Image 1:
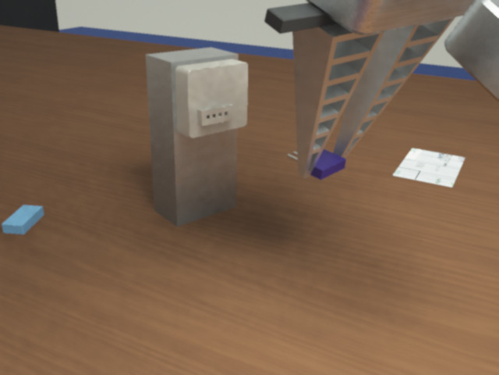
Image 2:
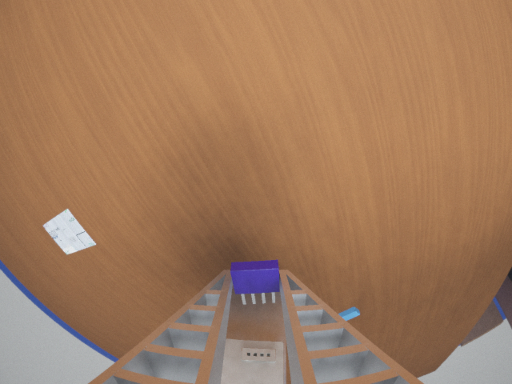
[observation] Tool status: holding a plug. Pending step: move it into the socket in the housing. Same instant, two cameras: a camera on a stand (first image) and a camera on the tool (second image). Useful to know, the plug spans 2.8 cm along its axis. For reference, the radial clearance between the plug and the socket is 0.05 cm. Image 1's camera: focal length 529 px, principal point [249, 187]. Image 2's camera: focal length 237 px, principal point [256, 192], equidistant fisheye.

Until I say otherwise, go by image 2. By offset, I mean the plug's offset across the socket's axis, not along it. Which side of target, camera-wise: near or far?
Far.
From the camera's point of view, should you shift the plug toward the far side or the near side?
The near side
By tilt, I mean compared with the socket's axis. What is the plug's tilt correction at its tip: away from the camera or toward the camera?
The tip needs 5.6° away from the camera.
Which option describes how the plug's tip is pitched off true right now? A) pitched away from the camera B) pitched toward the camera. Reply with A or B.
B
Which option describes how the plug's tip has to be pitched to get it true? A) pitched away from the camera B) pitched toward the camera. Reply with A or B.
A
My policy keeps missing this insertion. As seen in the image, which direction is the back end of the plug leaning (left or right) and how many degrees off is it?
Left, 4.3 degrees
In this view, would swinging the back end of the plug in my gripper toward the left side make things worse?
Yes
